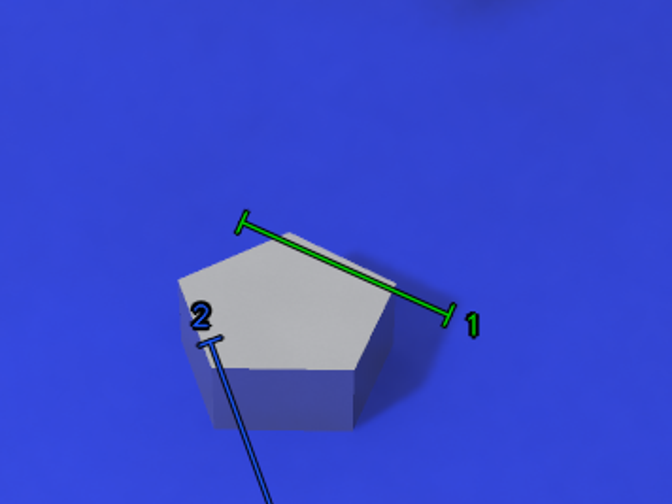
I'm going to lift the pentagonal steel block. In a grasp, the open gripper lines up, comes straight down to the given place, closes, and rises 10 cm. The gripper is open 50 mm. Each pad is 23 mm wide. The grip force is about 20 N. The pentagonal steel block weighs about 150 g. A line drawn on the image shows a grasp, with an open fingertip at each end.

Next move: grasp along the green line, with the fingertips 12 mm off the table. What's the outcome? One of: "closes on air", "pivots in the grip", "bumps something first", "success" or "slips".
success
